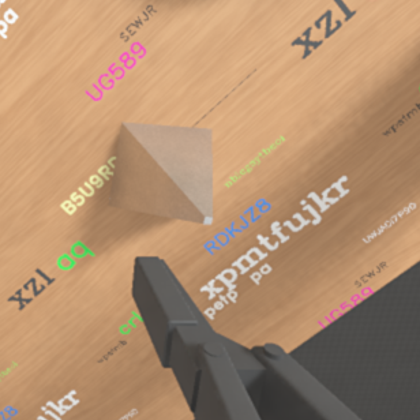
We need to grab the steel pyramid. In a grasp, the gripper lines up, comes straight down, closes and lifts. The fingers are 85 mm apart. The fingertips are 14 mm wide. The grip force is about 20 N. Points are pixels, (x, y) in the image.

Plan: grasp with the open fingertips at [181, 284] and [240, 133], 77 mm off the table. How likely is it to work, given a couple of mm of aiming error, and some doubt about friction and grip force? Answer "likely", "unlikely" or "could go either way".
could go either way
